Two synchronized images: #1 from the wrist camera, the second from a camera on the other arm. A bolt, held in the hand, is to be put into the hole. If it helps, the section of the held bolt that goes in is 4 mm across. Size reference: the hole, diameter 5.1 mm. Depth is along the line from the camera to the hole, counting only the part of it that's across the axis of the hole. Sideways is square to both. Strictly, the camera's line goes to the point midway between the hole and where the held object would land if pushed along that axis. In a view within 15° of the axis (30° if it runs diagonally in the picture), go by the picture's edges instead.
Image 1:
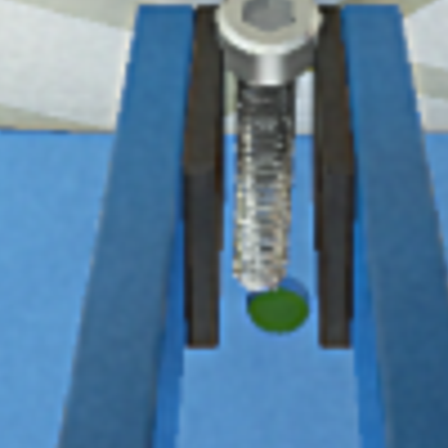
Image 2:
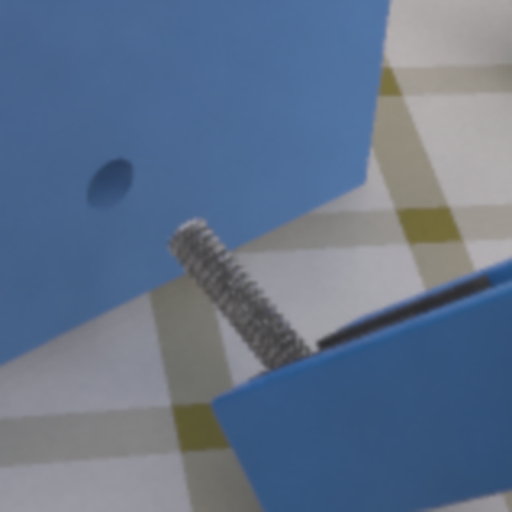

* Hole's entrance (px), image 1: [278, 304]
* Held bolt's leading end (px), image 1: [260, 270]
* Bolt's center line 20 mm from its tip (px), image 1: [265, 111]
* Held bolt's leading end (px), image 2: [185, 233]
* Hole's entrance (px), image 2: [110, 185]
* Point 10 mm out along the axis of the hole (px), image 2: [187, 243]
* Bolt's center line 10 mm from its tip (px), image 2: [257, 321]
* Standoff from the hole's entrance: 8.2 mm
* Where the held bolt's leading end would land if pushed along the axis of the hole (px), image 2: [122, 186]
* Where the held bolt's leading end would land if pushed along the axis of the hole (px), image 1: [261, 296]
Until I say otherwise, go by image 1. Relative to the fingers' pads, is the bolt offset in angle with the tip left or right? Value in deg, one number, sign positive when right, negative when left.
-1.1
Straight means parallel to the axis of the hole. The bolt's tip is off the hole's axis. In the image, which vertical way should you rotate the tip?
Up
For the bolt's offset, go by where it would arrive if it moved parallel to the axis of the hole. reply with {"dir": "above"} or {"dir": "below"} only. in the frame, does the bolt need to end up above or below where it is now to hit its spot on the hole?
{"dir": "below"}
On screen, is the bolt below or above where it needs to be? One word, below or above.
above
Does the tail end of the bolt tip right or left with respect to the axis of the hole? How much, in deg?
1.3° right
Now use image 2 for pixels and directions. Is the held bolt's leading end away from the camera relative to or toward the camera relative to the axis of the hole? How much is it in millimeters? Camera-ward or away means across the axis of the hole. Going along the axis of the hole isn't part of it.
1.4 mm away
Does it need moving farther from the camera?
No.
